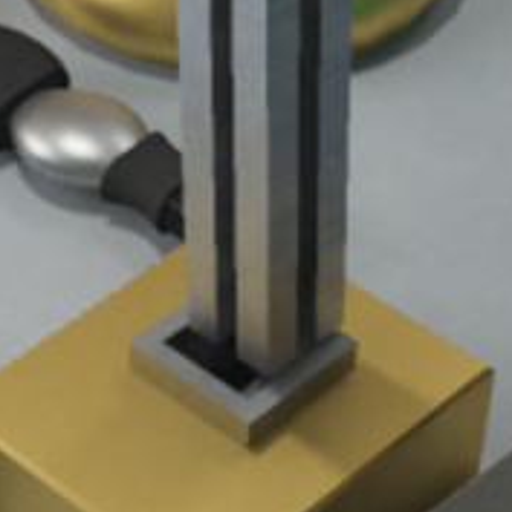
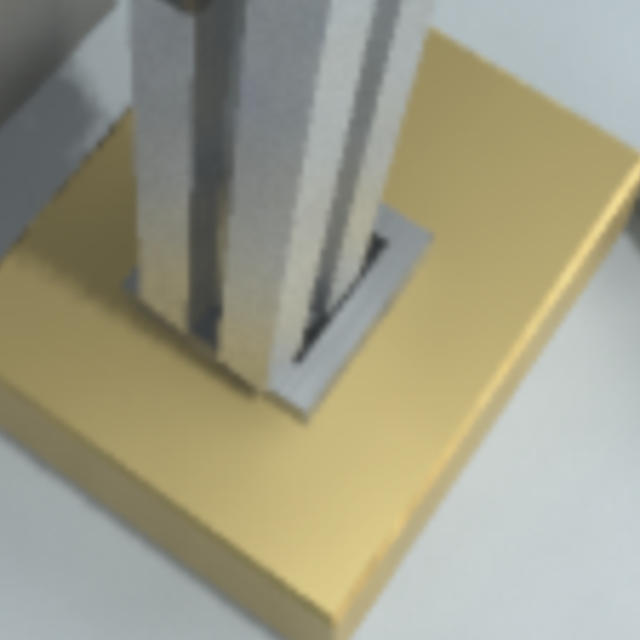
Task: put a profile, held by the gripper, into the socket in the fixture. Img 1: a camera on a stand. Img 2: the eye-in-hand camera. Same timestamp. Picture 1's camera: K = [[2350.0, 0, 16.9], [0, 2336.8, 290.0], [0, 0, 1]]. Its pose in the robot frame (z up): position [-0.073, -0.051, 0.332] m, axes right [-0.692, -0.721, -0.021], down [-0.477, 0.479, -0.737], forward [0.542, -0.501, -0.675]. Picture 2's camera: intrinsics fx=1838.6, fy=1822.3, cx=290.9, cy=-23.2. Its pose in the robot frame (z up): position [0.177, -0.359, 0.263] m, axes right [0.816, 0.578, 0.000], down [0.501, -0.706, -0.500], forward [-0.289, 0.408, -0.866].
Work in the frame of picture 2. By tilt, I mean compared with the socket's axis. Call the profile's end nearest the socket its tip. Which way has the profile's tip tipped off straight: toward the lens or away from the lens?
Away from the lens, by 2°.

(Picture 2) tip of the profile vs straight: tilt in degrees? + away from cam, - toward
+2°

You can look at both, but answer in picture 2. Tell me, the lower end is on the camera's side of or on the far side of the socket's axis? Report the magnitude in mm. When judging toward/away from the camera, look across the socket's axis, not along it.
Camera's side, 4 mm

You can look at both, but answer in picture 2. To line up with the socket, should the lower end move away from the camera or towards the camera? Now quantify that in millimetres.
Away, 4 mm

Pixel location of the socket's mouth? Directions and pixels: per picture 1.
[243, 341]

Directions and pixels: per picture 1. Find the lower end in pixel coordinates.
[265, 324]

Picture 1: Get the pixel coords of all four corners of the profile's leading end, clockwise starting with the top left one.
[188, 326], [264, 275], [344, 323], [267, 376]

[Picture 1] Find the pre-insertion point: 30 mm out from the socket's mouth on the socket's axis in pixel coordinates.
[251, 216]

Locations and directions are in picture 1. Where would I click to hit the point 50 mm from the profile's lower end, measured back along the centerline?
[265, 101]

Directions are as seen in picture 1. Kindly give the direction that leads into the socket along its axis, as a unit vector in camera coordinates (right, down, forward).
[0.02, 0.74, 0.68]

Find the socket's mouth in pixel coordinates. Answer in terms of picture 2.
[278, 259]

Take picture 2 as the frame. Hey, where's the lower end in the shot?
[250, 287]

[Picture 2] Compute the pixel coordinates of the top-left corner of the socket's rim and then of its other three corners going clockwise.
[260, 158], [389, 241], [297, 367], [166, 277]

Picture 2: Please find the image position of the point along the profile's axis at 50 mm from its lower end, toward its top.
[268, 137]

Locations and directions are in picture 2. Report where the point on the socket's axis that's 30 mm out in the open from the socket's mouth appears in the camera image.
[277, 166]

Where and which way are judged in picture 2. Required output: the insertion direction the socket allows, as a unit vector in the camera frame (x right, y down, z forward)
[0.00, 0.50, 0.87]

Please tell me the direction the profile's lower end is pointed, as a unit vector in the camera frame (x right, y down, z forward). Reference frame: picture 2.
[-0.06, 0.47, 0.88]

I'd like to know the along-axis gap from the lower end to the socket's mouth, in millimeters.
1 mm

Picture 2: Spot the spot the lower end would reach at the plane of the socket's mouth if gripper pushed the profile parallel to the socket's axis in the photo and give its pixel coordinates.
[250, 290]

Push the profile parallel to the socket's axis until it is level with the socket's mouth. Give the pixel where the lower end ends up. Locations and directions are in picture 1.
[265, 328]
